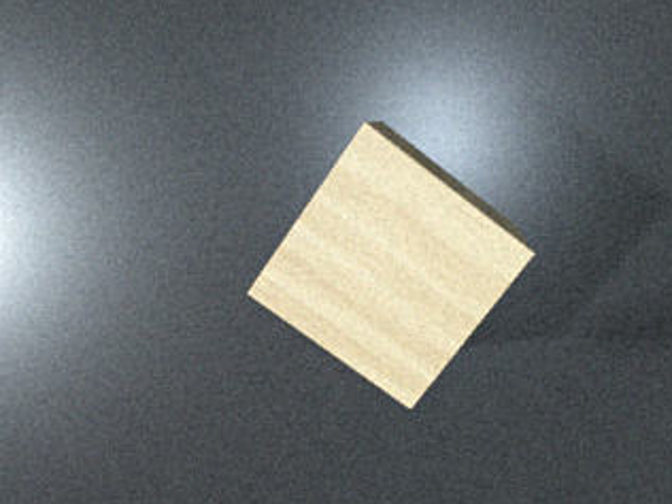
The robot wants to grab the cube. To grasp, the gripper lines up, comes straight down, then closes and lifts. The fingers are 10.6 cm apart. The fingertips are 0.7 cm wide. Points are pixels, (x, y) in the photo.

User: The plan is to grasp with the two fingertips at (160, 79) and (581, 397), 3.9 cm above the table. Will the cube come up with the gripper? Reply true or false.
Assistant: true
